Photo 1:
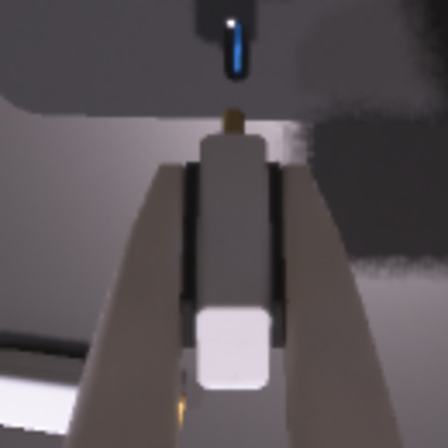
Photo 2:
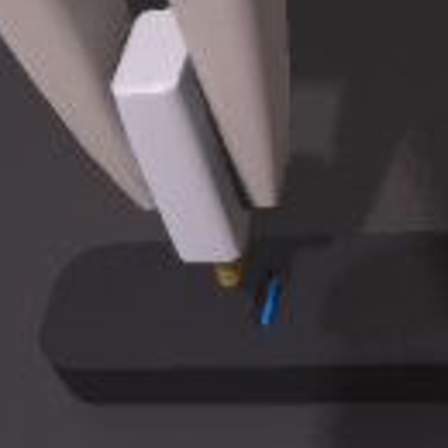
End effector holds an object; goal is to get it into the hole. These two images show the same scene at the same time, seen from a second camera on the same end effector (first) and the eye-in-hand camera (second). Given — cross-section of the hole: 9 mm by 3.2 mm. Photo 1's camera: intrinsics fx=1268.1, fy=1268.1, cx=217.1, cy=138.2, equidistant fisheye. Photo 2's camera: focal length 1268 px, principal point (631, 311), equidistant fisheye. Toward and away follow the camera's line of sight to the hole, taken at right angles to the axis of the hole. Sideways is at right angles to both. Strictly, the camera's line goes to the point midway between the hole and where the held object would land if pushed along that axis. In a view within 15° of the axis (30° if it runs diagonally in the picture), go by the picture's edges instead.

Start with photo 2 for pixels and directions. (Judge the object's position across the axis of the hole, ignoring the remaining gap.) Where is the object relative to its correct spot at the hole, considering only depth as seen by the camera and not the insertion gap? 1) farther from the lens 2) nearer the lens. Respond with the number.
2
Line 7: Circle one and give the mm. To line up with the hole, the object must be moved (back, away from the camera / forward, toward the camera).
Back, away from the camera, 3.2 mm
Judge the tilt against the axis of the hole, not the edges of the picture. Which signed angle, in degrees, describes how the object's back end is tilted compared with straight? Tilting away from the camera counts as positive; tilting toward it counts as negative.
-3°
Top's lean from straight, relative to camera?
3° toward the camera.
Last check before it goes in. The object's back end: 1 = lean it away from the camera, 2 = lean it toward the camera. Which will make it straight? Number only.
1
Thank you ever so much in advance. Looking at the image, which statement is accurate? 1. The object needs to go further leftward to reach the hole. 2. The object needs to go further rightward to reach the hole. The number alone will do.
2
